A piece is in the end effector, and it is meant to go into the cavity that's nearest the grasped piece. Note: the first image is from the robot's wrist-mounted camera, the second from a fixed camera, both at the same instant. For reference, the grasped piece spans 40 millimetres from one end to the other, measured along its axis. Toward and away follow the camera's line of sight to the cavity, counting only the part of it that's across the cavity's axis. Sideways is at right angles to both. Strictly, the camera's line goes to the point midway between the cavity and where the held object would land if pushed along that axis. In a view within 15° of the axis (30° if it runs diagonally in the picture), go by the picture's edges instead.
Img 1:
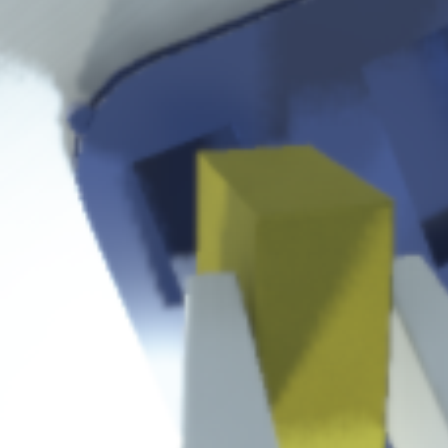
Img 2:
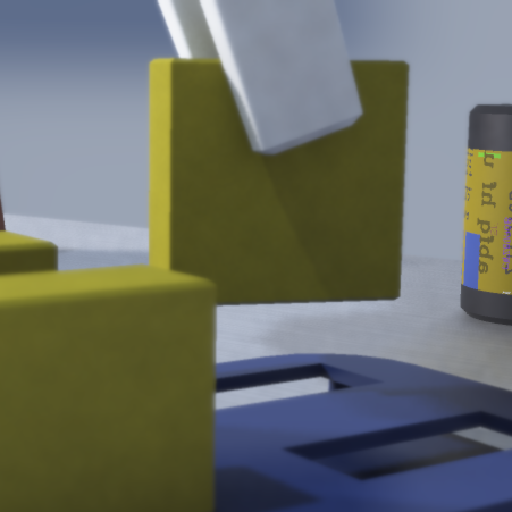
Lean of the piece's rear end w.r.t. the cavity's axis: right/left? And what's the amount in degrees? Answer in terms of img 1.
0 degrees

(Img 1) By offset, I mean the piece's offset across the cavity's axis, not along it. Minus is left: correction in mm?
-1 mm

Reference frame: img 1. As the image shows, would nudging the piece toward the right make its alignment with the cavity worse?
Yes

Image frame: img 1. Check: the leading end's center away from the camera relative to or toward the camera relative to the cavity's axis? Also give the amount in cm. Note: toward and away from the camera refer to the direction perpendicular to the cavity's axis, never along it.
Toward, 0.1 cm

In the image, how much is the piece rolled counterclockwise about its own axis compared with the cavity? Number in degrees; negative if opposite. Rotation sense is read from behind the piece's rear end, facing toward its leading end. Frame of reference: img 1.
-20

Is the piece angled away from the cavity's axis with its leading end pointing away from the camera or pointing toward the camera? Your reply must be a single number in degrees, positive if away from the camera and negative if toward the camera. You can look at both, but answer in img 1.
0
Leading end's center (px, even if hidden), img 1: (251, 270)
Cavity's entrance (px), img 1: (224, 250)
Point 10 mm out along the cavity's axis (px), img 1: (237, 267)
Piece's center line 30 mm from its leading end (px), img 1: (303, 336)
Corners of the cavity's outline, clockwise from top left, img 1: (130, 163), (233, 122), (313, 328), (214, 369)
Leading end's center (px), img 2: (272, 295)
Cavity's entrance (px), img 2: (262, 386)
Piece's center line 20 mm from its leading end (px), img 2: (274, 178)
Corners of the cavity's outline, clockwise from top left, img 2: (135, 390), (321, 363), (385, 382), (192, 413)
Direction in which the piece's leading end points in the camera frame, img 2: [-0.01, 0.98, 0.18]
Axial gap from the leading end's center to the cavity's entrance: 1.6 cm
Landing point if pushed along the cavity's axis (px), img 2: (270, 387)
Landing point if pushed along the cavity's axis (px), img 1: (230, 242)
